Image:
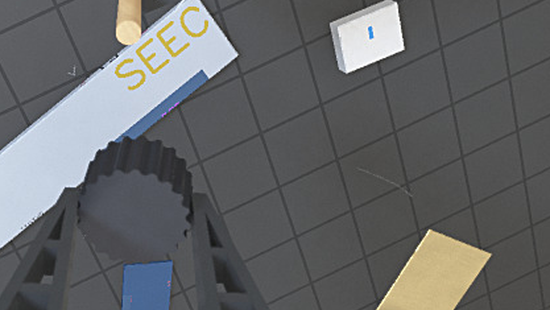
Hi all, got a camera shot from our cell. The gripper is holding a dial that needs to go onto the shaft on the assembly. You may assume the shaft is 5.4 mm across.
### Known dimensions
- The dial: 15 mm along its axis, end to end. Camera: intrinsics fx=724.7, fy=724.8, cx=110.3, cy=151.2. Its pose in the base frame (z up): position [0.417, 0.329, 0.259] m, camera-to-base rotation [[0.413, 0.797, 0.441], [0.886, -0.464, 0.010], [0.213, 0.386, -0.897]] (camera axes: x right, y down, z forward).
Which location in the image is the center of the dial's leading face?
(139, 182)
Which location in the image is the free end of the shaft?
(128, 33)
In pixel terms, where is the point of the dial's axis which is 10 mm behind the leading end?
(134, 206)
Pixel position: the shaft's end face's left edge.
(115, 32)
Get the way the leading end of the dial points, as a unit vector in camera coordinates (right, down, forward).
[0.14, -0.50, 0.86]
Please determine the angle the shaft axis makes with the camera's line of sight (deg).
21
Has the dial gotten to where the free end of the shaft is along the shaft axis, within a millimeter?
no
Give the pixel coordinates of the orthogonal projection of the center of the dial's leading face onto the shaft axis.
(128, 41)
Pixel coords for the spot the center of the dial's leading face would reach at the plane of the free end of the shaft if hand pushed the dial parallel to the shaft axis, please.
(139, 171)
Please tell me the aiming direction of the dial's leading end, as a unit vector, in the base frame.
[0.04, 0.36, -0.93]
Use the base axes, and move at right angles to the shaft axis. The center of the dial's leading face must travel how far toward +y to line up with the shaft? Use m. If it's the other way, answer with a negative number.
0.0111
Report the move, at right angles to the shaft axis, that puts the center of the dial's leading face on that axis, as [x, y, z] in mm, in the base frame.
[-32.5, 11.1, 3.1]
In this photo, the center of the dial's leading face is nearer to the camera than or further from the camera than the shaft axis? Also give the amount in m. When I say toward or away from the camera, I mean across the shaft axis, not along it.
0.0343 m further
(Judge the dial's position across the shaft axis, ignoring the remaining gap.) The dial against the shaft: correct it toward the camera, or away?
toward the camera
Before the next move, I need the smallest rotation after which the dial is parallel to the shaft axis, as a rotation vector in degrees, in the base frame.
[-5, 2, 1]
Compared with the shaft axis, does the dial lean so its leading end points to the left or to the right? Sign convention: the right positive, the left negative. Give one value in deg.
6
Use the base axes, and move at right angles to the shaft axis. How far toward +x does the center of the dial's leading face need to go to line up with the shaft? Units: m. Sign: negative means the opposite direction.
-0.0325
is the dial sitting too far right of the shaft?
yes
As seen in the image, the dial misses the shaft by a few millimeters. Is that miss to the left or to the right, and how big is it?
To the right, 3.1 mm
